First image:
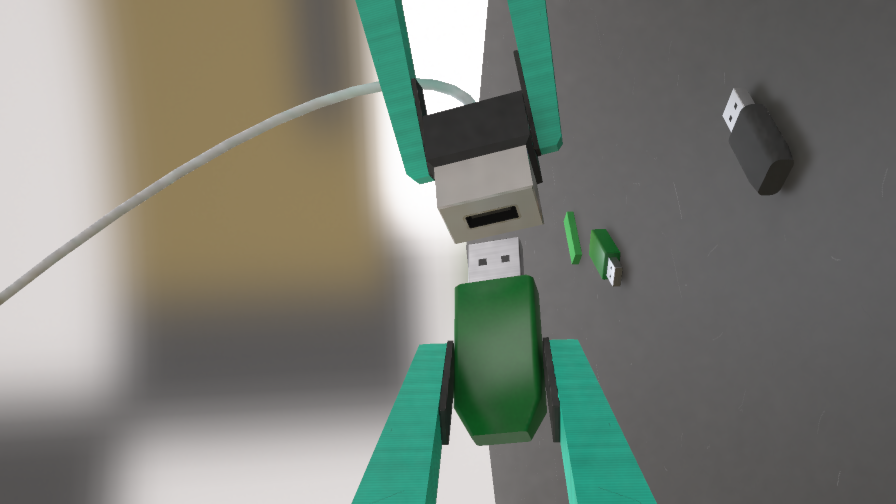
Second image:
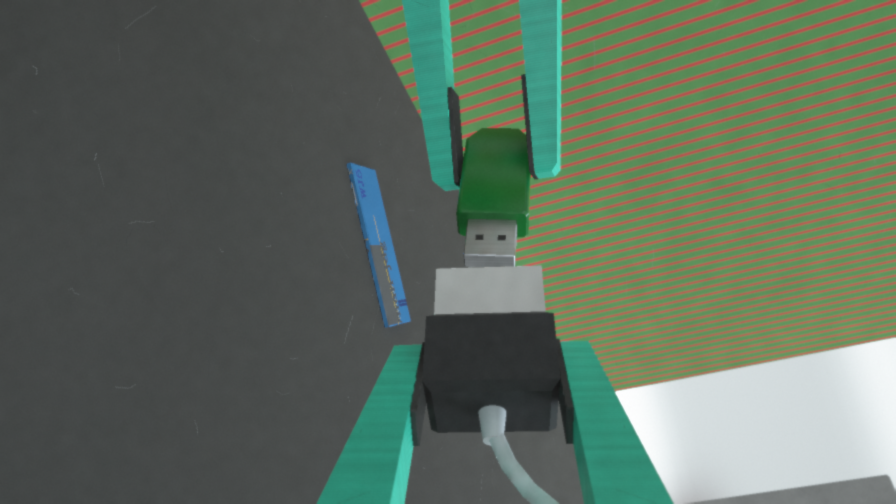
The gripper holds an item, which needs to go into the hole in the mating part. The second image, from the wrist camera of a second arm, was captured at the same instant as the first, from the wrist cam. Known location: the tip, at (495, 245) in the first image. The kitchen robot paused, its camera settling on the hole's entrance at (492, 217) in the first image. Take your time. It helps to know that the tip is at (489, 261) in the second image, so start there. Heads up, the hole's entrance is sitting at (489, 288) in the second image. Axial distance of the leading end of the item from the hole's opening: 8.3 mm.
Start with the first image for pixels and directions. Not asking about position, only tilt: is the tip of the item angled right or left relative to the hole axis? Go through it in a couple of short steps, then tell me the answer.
Tip at (495, 245)
30 mm back along its center line: (499, 362)
If it were straight, that would be at (511, 361)
The difference has a component of 12.0 px left
At about 4.81 px/mm, that's 12.0 / 4.81 = 2.5 mm
Its tail end leans asin(2.5 / 30) = 5° that way, so its tip points right
Answer: right
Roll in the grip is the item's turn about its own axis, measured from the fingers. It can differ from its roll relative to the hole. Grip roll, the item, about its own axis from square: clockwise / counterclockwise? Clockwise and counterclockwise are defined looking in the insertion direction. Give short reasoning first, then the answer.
Across its tip, its midline runs from (470, 249) to (521, 241)
Square in the fingers, that would run from (469, 246) to (521, 244)
So it's rolled about 11° counterclockwise
Answer: counterclockwise
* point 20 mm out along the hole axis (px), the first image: (501, 287)
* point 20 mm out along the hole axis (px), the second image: (488, 226)
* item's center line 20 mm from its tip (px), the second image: (494, 202)
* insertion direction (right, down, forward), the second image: [-0.02, 0.73, -0.68]
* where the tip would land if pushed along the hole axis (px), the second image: (489, 288)
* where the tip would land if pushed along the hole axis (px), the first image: (491, 217)
